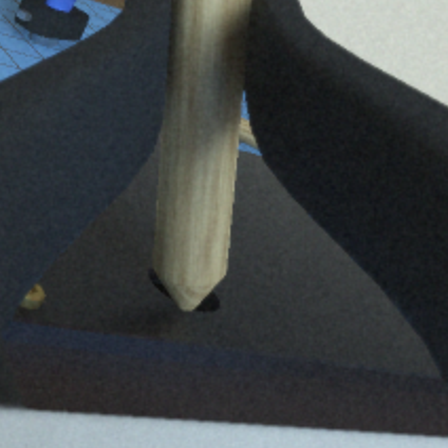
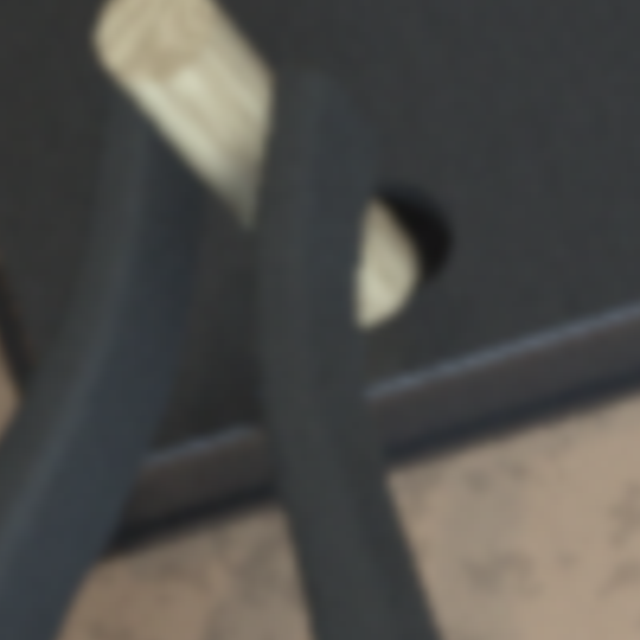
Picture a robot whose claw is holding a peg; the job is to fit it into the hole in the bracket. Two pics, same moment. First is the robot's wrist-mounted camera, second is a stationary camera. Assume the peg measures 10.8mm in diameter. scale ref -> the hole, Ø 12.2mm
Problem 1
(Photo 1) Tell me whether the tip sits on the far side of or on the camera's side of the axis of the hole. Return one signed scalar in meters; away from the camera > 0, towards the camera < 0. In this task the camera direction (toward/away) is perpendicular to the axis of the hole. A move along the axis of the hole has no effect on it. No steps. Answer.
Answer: -0.007
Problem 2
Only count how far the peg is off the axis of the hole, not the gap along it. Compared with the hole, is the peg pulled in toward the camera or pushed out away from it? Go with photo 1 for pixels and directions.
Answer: Pulled in
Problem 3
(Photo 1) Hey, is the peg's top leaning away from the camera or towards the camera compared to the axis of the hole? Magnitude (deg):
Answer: 10° towards
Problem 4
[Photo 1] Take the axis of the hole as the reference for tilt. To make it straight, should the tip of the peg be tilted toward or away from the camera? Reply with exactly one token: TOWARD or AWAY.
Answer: TOWARD
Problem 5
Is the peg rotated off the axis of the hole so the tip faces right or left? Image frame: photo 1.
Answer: right
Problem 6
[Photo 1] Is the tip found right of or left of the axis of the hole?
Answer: right
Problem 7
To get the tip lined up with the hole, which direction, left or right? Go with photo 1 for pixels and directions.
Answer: left
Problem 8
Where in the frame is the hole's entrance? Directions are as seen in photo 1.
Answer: (184, 288)
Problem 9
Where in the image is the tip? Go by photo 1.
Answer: (186, 305)
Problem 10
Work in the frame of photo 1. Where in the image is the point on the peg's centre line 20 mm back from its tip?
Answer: (196, 182)
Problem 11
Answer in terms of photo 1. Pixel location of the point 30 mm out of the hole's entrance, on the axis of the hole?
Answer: (270, 119)
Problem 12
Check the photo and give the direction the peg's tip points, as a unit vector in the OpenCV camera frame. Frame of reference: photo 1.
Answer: [-0.06, 0.94, 0.34]
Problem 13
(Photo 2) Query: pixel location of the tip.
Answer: (381, 297)
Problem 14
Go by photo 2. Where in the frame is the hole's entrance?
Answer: (391, 236)
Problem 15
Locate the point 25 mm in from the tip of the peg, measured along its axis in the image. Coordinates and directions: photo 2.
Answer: (298, 197)
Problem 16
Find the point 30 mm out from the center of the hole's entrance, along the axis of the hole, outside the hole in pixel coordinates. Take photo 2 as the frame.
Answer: (410, 96)
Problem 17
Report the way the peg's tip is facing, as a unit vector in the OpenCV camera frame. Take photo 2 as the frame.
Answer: [0.40, 0.48, 0.78]
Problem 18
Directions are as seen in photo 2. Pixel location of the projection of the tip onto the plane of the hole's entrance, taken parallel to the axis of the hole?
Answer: (381, 300)
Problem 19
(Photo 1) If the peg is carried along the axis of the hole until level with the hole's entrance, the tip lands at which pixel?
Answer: (184, 309)
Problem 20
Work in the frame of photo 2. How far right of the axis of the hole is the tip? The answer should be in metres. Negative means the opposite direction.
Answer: 0.000
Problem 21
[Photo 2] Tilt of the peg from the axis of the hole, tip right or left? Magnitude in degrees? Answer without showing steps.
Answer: 21° right
